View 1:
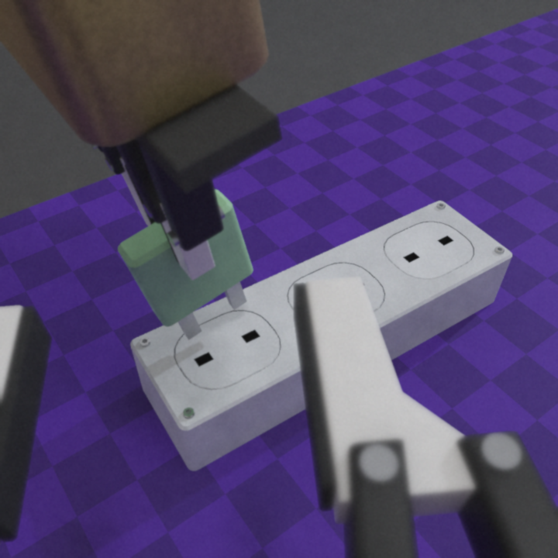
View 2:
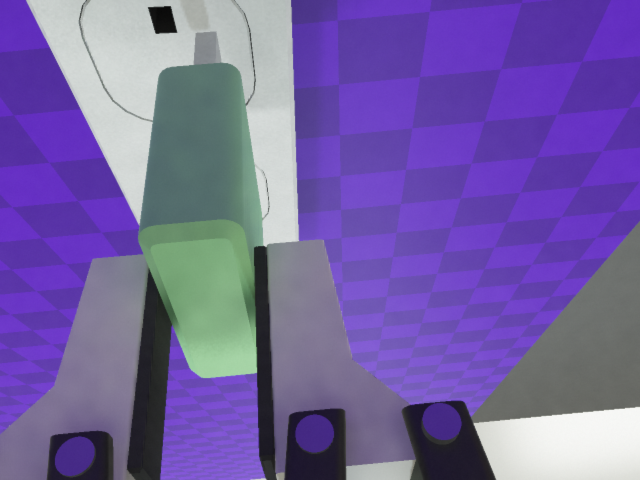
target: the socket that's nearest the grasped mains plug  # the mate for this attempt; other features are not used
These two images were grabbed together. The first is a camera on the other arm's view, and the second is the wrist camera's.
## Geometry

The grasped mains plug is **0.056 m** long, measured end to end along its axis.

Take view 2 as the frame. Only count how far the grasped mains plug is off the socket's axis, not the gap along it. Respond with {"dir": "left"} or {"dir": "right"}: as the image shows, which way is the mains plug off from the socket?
{"dir": "right"}
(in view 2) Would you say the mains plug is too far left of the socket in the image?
No
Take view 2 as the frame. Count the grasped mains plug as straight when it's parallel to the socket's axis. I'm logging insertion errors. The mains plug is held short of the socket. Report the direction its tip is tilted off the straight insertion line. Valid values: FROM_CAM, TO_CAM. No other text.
FROM_CAM
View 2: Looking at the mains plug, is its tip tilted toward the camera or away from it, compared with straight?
away
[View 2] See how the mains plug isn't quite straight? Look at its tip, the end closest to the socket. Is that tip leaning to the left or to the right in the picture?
Right
